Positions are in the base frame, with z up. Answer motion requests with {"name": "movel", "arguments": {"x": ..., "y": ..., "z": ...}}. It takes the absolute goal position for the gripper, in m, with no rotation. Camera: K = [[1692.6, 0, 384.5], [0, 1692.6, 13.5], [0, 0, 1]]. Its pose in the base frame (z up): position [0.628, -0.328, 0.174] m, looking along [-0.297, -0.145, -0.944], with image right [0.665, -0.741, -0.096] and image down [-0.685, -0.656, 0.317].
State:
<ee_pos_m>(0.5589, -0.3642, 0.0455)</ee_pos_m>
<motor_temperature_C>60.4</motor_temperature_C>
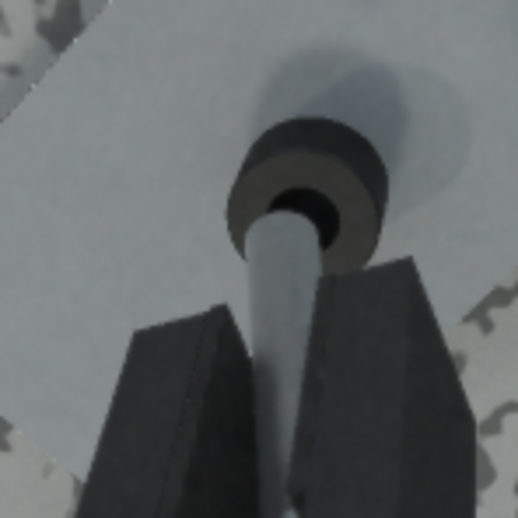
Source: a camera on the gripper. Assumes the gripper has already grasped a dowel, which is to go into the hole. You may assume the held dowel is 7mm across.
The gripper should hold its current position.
{"name": "movel", "arguments": {"x": 0.5589, "y": -0.3642, "z": 0.0455}}
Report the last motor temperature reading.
60.4 C
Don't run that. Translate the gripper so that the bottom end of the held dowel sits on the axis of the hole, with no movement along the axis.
{"name": "movel", "arguments": {"x": 0.5560, "y": -0.3671, "z": 0.0455}}
